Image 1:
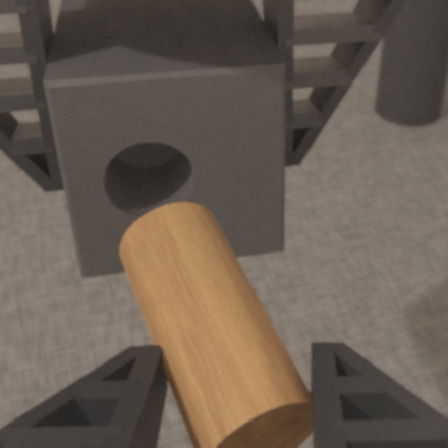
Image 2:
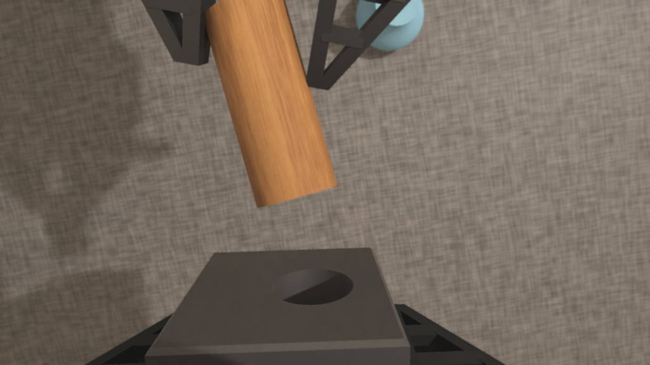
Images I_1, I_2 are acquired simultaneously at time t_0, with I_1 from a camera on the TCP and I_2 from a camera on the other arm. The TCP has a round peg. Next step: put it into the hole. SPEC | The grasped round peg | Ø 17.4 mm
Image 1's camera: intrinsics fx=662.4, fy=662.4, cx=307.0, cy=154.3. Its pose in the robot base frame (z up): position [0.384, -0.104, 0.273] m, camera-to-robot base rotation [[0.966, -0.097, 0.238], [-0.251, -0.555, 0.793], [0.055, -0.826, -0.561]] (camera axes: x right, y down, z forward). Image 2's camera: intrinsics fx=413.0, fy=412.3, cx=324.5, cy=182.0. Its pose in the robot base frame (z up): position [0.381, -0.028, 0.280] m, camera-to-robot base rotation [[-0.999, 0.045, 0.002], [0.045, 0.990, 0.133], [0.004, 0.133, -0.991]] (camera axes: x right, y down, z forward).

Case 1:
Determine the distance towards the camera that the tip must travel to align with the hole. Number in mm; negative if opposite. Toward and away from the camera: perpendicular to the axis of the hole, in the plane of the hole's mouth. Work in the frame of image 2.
-0.4
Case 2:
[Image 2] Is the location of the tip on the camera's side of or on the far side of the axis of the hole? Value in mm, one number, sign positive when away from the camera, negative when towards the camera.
-0.4
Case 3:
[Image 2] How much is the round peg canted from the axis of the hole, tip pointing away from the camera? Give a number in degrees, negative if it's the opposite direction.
-12
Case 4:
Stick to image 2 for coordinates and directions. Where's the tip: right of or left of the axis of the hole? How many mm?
2.6 mm left
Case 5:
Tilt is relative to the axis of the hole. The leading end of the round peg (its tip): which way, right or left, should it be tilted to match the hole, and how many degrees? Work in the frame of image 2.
Left, 14°
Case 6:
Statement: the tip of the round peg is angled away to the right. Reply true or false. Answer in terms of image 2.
true
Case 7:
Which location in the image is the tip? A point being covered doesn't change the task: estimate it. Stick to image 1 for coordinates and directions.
(169, 239)
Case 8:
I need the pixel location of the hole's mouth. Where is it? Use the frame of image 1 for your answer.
(150, 180)
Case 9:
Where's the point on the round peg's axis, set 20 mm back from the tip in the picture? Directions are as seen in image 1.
(210, 328)
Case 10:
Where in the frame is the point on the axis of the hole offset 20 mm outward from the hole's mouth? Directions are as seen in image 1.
(154, 241)
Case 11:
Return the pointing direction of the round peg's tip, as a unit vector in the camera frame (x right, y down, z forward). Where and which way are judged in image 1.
[-0.46, -0.61, 0.64]
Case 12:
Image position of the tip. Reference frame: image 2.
(297, 196)
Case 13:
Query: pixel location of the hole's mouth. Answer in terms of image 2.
(312, 285)
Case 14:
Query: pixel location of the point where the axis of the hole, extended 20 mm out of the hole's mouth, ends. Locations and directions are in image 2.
(309, 197)
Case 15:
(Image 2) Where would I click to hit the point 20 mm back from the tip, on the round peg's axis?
(271, 104)
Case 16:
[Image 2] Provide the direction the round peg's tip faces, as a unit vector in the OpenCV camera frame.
[0.27, 0.96, 0.01]
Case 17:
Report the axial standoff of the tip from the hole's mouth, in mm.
20.4
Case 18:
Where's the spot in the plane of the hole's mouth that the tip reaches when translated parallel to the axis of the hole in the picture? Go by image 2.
(301, 286)
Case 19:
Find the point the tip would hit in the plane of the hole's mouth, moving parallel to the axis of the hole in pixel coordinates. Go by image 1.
(162, 177)
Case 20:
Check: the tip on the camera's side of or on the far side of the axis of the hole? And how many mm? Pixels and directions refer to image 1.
0.5 mm to the camera's side
